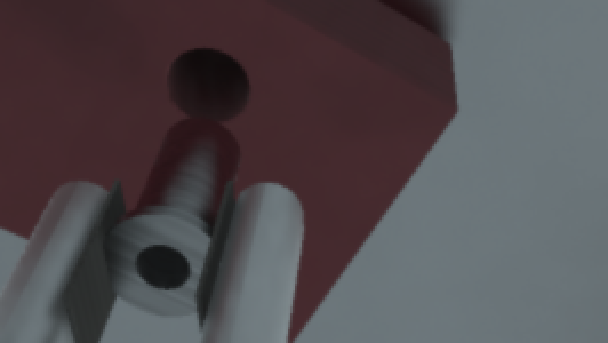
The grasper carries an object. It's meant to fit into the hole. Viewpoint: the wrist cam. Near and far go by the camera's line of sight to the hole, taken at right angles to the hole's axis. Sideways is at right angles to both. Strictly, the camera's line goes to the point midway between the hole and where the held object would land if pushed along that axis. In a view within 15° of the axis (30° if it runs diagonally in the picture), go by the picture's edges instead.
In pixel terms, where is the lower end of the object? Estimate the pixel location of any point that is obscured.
(201, 153)

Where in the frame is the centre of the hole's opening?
(208, 87)

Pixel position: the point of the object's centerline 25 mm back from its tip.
(169, 248)

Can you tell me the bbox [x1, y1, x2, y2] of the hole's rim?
[166, 48, 249, 124]

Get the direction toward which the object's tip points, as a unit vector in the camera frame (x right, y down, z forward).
[-0.01, -0.62, 0.78]

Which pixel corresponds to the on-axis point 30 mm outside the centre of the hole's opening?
(176, 194)

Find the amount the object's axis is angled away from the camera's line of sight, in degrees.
30 degrees

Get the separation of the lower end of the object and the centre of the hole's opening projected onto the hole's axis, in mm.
11.7 mm

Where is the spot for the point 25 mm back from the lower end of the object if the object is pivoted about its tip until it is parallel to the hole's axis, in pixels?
(174, 253)

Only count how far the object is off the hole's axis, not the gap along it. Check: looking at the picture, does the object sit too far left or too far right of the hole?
Too far right

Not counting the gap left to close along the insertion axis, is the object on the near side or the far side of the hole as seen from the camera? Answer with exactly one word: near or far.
far

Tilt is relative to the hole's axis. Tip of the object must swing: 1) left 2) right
1

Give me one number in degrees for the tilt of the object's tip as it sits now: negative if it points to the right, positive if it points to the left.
-2°
